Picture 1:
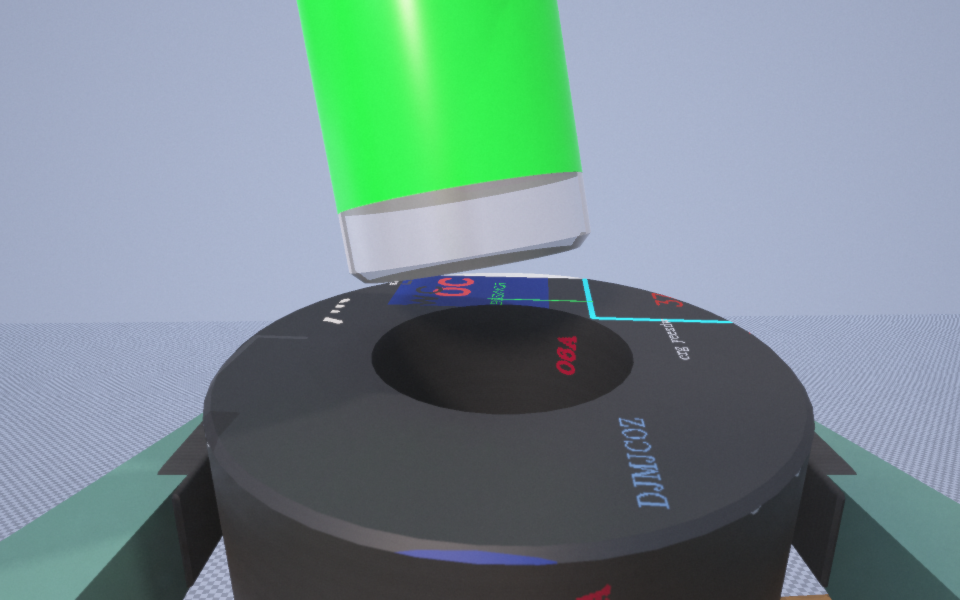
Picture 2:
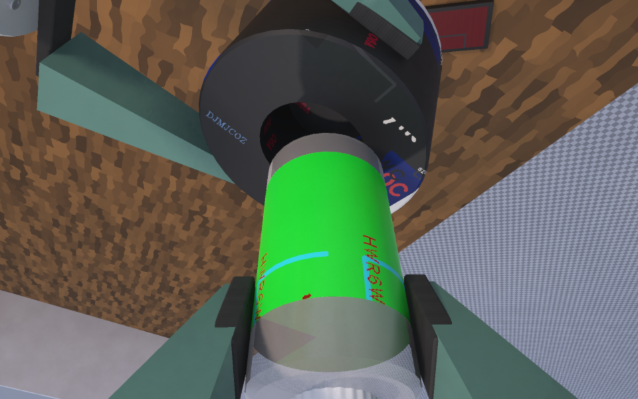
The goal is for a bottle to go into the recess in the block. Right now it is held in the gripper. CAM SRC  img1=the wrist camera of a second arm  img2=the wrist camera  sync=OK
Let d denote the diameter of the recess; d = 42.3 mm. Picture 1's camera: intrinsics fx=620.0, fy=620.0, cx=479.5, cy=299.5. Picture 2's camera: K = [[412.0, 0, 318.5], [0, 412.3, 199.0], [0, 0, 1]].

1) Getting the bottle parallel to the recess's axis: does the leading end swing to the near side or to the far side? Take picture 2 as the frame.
near side
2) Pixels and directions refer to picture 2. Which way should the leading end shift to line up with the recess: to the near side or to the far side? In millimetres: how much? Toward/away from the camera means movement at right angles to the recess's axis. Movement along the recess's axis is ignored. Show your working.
Picture 2: leading end at (325, 176), recess at (311, 150)
Picture 1: leading end at (472, 263), recess at (501, 348)
Let g be the gap along the axis, d the offset away from picture 2's camera, and s the offset to the right in picture 2
s ≈ 8.2 mm
In picture 2 it looks 6.1 mm out along the axis: 0.67 g + 0.74 d - 0.03 s = 6.1
In picture 1 it looks -5.0 mm across the axis (right is positive): 0.95 d - 0.3 s = -5.0
Solving: g = 12.4 mm, d = -2.7 mm
Answer: 2.7 mm to the far side
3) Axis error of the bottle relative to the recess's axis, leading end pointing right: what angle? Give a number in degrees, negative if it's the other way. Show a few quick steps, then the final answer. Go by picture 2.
Leading end at (325, 176)
50 mm back along its center line: (329, 299)
If it were straight, that would be at (278, 295)
The difference has a component of 47.9 px right
At about 3.65 px/mm, that's 47.9 / 3.65 = 13.1 mm
Its tail end leans asin(13.1 / 50) = 15° that way, so its leading end points left
Answer: -15
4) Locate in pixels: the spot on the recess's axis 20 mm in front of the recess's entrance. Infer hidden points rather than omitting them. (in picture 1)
(502, 229)
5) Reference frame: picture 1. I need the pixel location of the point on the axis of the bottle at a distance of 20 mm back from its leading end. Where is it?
(451, 143)
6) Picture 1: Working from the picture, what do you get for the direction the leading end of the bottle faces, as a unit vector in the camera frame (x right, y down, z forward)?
[0.17, 0.98, 0.11]
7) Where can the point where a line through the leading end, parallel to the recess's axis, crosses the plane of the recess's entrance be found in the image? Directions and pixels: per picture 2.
(333, 154)
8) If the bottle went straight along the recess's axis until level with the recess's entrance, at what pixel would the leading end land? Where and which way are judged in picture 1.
(472, 331)
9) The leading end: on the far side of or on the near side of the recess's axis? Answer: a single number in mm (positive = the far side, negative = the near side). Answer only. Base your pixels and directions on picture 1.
7.2
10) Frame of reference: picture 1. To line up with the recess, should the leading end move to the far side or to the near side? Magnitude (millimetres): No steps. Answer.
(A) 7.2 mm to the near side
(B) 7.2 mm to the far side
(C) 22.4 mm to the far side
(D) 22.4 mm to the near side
A
